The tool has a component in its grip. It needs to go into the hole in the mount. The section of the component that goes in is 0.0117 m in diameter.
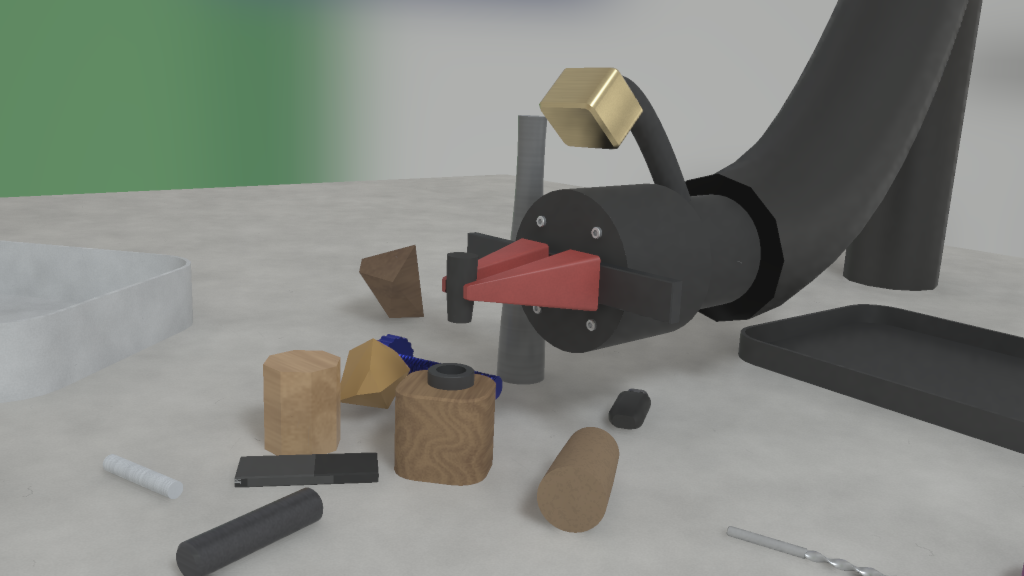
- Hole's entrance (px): [451, 369]
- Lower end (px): [459, 320]
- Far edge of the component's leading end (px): [459, 317]
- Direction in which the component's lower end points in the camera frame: [-0.06, 0.97, 0.23]
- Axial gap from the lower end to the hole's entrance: 0.0223 m
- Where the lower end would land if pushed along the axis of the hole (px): [457, 374]

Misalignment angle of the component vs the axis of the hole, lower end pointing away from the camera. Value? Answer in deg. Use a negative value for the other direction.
0

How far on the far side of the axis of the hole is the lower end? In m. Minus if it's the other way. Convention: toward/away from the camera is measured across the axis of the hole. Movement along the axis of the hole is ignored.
-0.0053

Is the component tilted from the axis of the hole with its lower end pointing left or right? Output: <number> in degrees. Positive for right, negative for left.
-1
